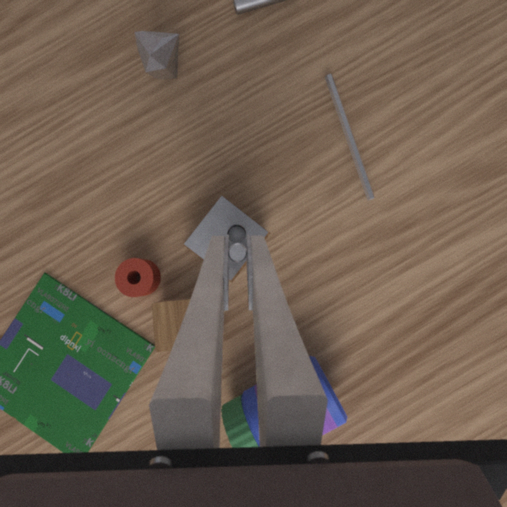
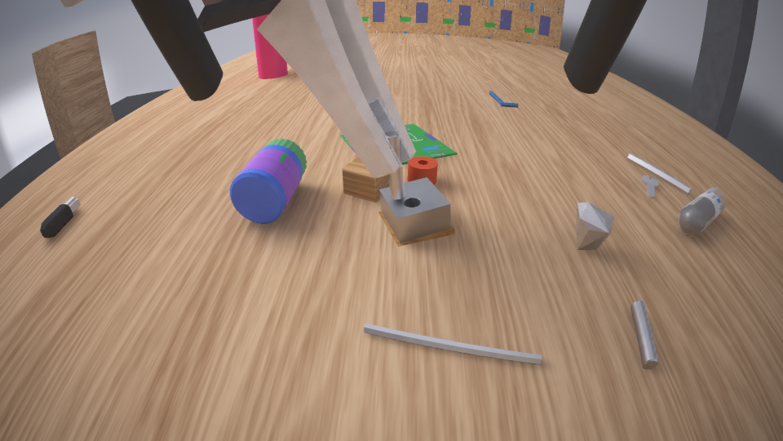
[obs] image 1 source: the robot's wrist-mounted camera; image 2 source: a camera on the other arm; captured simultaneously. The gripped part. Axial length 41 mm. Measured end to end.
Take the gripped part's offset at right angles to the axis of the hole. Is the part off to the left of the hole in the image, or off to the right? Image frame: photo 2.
It's off to the left.
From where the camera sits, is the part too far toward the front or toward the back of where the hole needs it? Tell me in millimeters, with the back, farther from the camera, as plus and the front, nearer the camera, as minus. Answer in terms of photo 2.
+4.2 mm
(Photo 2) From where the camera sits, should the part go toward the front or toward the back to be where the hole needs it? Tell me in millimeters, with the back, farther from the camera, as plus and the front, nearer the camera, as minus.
-4.2 mm
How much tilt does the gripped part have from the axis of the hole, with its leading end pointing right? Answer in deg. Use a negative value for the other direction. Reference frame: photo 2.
1
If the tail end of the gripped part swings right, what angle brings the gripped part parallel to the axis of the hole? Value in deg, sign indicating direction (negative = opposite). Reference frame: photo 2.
1
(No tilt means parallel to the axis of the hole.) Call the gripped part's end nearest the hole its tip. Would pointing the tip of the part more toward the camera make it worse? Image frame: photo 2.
Yes
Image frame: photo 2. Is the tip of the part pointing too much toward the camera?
Yes
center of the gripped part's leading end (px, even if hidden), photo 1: [238, 250]
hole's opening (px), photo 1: [236, 233]
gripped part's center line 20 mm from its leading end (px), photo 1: [238, 251]
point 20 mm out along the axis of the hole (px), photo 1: [236, 232]
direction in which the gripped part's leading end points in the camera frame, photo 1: [-0.03, -0.04, 1.00]
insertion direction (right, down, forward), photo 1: [-0.04, -0.01, 1.00]
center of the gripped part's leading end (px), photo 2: [397, 196]
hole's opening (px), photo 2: [412, 202]
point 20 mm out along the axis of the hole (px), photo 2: [410, 173]
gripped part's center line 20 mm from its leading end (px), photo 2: [394, 167]
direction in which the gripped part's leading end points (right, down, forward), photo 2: [0.11, 0.81, 0.57]
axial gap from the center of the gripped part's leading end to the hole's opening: 2.0 mm
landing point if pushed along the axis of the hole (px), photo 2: [398, 199]
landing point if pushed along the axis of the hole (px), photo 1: [238, 250]
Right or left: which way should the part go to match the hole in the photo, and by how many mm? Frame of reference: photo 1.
Left, 1.0 mm
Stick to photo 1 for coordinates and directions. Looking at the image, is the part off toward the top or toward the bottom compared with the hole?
It's off toward the bottom of the image.
